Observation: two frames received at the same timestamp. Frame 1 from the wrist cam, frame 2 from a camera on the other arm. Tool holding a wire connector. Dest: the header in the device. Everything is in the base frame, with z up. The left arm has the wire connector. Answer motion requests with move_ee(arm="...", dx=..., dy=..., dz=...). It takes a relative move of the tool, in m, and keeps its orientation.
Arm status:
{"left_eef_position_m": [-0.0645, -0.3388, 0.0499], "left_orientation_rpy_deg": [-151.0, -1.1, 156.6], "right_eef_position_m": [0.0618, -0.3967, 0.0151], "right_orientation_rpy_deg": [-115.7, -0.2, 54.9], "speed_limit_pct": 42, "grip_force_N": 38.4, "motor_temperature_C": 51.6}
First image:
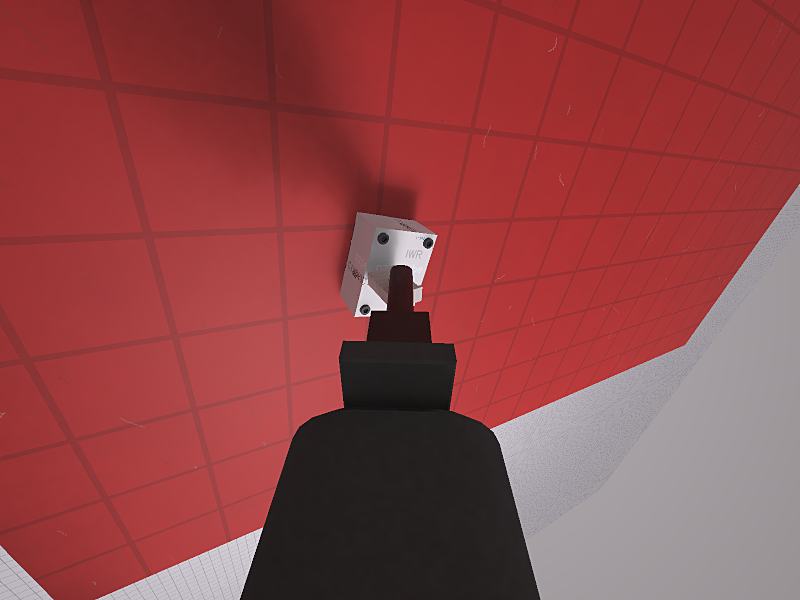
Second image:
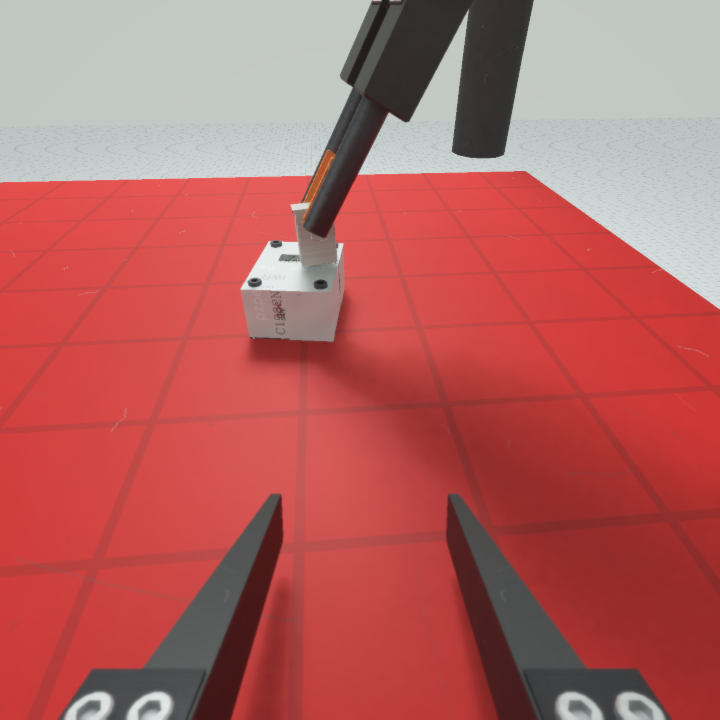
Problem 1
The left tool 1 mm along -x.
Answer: move_ee(arm="left", dx=-0.0010, dy=0.0000, dz=0.0000)
